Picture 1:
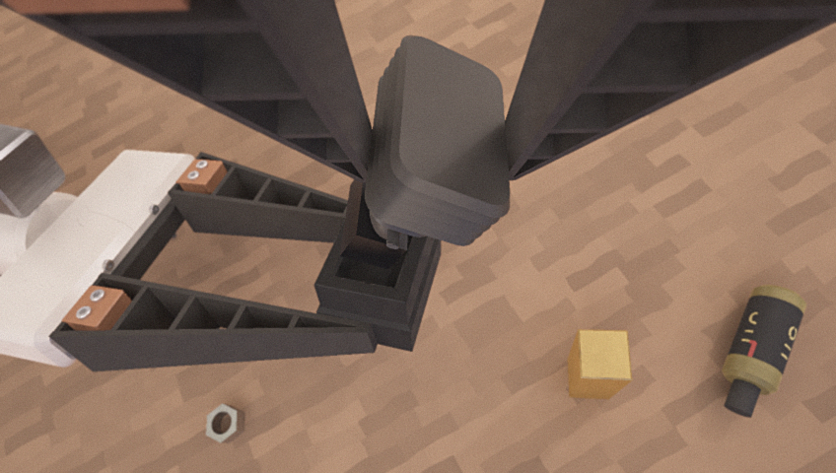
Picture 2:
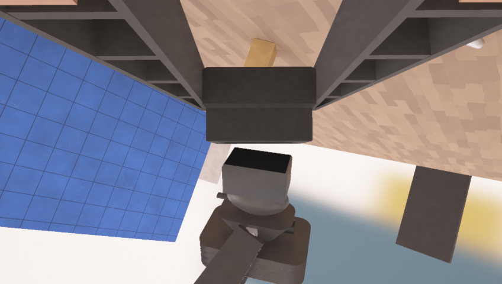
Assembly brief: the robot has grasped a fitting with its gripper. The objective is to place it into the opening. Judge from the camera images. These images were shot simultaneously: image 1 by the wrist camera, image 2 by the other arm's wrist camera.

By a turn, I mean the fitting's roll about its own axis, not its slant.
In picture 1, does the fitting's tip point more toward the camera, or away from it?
Away
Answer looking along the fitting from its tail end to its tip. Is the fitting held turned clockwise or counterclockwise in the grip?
Clockwise
